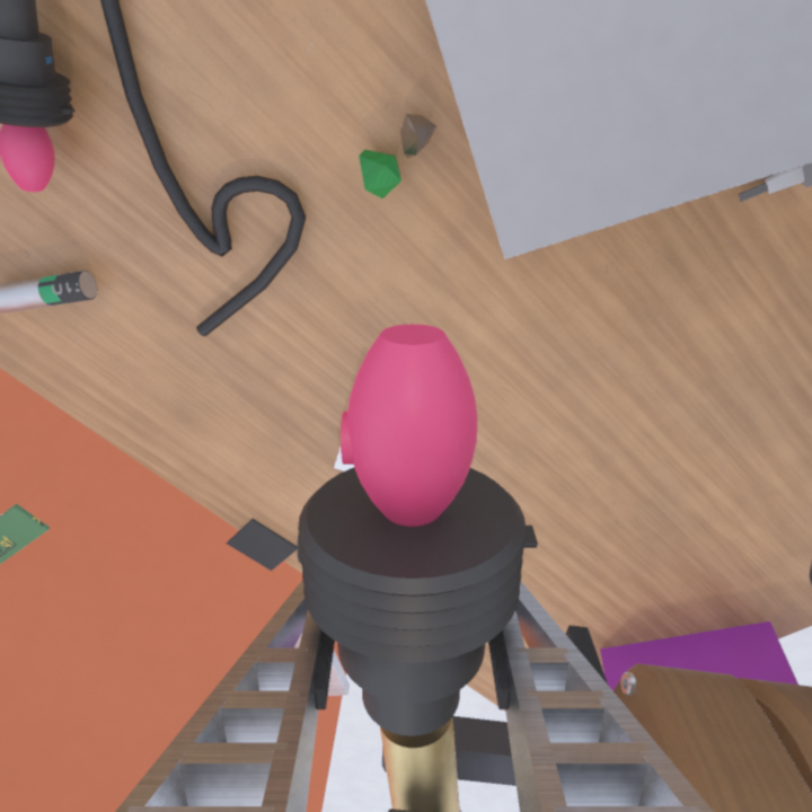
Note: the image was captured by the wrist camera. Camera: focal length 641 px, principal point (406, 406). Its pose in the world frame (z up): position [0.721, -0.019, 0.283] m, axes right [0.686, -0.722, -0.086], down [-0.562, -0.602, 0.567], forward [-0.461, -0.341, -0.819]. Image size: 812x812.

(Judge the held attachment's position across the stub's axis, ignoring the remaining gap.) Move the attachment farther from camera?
Yes
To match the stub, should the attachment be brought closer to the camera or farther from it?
Farther
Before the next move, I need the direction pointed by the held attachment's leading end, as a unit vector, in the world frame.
[-0.70, -0.69, 0.17]
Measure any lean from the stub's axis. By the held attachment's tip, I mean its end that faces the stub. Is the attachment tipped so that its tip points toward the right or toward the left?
Its tip points toward the left.
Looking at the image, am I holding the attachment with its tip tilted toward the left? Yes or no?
Yes
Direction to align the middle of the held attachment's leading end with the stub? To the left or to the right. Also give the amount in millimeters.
0.3 mm right
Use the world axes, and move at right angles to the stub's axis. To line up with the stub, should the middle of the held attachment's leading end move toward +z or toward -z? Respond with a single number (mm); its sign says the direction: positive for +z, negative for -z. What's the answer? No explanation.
-1.5
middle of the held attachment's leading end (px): (411, 693)
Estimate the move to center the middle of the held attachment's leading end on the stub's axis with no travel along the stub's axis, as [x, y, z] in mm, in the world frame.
[-0.1, -0.2, -1.5]
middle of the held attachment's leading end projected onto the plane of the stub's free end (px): (414, 721)
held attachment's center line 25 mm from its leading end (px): (411, 590)
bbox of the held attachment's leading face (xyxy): [362, 655, 459, 736]
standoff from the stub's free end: 7.8 mm
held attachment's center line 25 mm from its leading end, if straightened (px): (398, 591)
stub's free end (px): (415, 714)
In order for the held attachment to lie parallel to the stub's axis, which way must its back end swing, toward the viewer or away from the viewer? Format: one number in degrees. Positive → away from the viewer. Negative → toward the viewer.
1
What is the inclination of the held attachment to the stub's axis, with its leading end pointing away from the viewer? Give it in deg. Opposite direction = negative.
1
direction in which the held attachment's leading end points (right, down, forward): [0.00, 0.91, 0.42]
